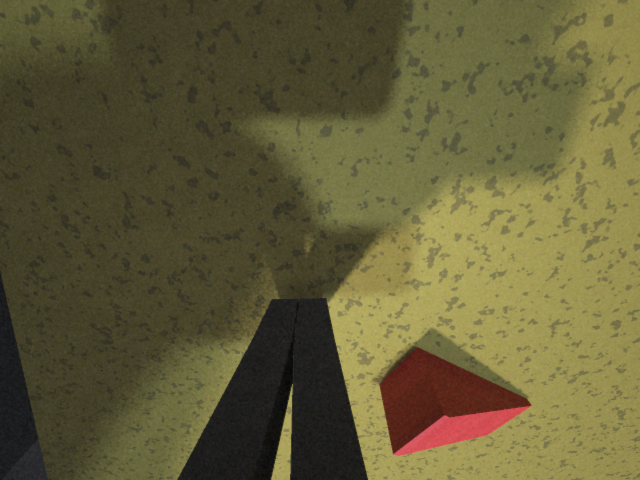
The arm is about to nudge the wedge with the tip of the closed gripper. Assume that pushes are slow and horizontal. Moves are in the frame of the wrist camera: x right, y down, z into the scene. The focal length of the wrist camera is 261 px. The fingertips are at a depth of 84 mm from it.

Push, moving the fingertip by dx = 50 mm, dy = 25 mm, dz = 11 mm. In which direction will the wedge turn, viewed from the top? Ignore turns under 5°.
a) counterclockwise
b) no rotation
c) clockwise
c

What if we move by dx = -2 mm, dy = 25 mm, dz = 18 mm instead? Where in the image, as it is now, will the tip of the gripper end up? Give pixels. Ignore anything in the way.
(298, 363)
